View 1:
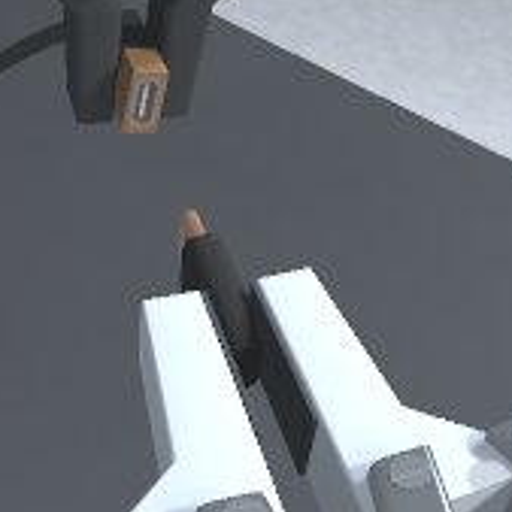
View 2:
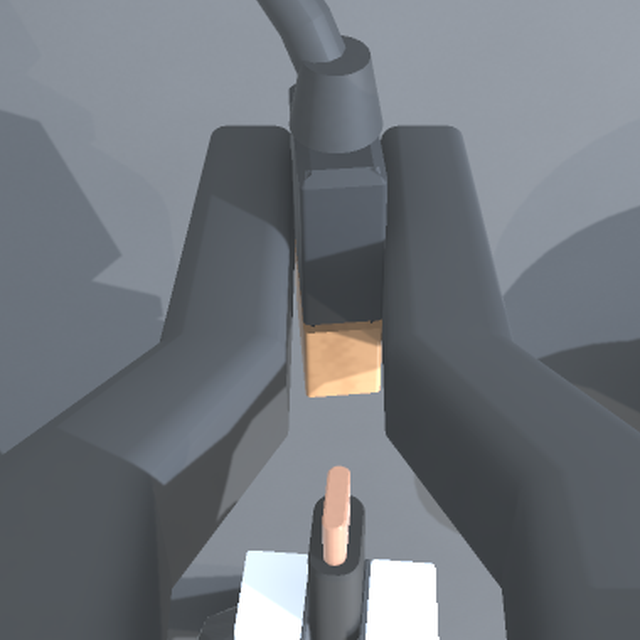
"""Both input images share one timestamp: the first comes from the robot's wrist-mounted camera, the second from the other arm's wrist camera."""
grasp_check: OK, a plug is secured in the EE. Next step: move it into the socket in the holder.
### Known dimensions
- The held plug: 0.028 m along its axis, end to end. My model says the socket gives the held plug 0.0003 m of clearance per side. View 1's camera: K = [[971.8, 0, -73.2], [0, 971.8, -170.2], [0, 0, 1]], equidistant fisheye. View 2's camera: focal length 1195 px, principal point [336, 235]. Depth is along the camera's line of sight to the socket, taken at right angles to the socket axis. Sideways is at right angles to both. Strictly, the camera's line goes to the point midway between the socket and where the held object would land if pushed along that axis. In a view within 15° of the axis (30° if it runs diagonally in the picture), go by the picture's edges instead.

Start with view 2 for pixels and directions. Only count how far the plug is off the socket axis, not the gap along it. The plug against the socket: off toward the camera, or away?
away

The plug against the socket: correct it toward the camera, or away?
toward the camera

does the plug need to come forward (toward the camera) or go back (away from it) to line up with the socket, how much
forward, 4 mm
